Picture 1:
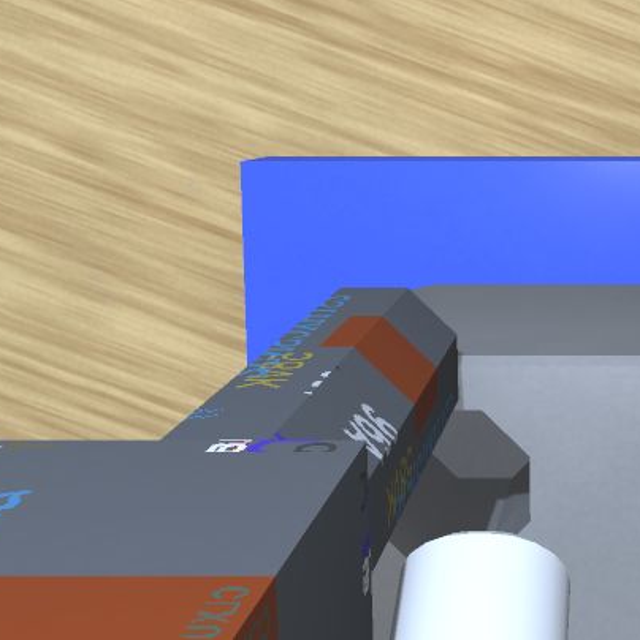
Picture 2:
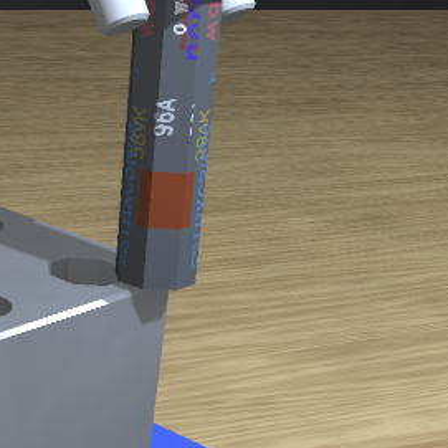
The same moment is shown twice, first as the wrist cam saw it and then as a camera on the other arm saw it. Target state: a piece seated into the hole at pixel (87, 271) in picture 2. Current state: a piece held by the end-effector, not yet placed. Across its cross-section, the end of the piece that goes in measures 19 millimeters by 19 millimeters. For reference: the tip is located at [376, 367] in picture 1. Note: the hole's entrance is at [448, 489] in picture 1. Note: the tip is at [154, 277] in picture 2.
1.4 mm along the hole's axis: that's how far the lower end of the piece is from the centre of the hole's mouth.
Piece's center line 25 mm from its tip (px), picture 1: [325, 431]
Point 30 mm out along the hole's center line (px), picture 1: [403, 585]
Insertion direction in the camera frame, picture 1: [0.00, -0.11, 0.99]
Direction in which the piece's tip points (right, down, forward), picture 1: [0.00, -0.15, 0.99]
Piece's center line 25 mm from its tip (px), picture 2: [163, 178]
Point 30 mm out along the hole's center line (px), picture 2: [98, 155]
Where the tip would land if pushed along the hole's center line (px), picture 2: [154, 282]
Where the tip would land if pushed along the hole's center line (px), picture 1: [379, 364]

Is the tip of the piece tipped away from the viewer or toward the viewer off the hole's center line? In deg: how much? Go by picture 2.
Toward, 1°

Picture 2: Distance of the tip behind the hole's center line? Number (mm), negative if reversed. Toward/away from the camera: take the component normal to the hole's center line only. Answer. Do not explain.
-3.1

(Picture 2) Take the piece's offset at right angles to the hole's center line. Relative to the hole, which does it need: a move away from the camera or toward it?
away
